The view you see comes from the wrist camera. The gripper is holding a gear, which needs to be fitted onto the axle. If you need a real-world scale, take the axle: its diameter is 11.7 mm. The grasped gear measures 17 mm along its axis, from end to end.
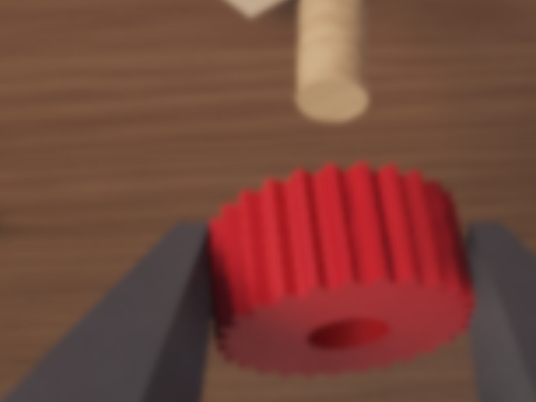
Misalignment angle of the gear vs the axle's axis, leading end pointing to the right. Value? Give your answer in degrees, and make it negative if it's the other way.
-8
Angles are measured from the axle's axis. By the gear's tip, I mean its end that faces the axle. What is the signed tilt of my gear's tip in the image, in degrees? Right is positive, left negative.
-8°
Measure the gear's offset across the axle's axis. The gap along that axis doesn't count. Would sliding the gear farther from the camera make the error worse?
No
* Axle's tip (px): (332, 100)
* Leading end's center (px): (332, 230)
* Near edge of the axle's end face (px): (332, 79)
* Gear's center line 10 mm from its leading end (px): (341, 291)
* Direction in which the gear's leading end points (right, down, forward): [-0.13, -0.85, 0.50]
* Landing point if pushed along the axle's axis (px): (333, 94)
